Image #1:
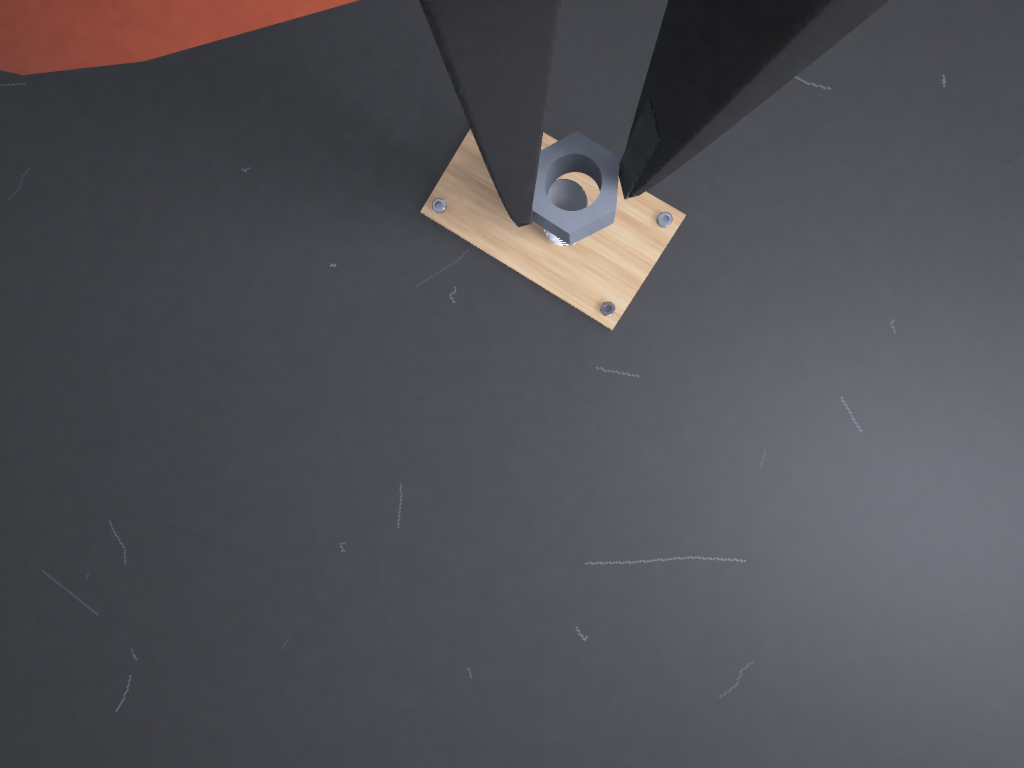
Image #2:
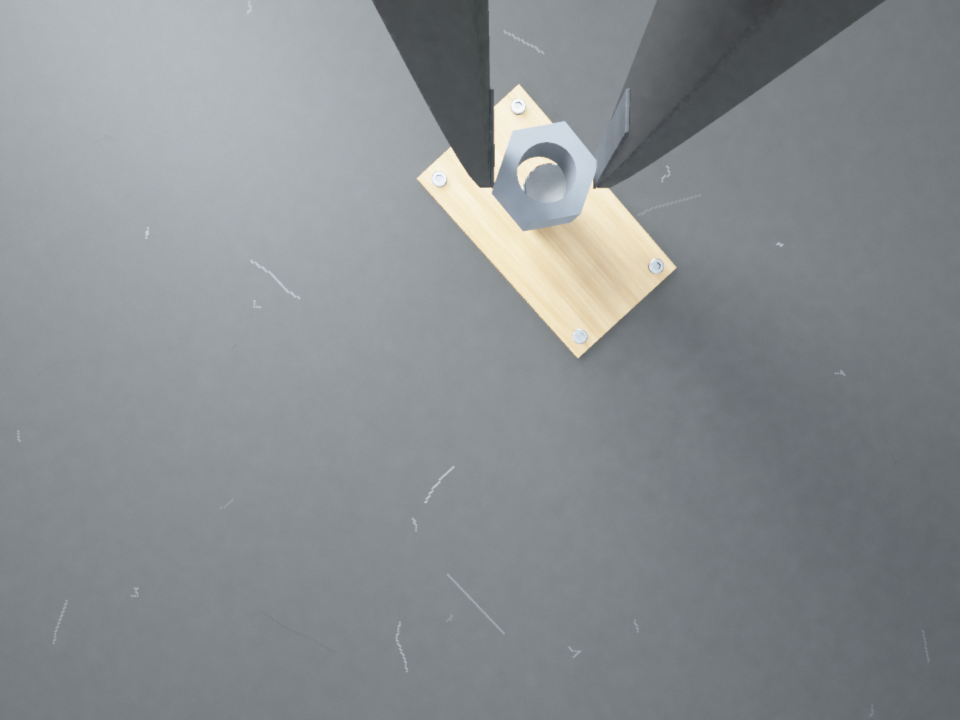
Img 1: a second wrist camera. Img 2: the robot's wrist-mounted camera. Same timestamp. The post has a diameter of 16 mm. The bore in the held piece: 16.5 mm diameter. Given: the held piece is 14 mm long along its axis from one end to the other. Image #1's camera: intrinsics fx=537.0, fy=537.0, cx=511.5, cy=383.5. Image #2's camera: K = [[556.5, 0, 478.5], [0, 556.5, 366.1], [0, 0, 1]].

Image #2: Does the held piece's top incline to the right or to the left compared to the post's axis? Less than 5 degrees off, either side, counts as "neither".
neither
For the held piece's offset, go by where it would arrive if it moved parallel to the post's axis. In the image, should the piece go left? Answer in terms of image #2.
No
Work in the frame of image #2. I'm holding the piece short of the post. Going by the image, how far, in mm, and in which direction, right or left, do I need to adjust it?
4 mm, right
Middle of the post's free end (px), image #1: (562, 202)
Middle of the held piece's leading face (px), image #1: (573, 198)
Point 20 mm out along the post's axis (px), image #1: (560, 178)
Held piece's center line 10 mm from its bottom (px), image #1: (573, 186)
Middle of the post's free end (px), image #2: (549, 188)
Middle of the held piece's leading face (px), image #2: (539, 185)
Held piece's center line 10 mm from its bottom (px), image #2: (544, 176)
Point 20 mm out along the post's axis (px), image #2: (562, 169)
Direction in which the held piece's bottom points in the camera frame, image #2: [-0.05, -0.07, 1.00]
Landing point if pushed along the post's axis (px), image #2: (538, 186)
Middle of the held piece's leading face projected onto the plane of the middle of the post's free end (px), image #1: (573, 200)
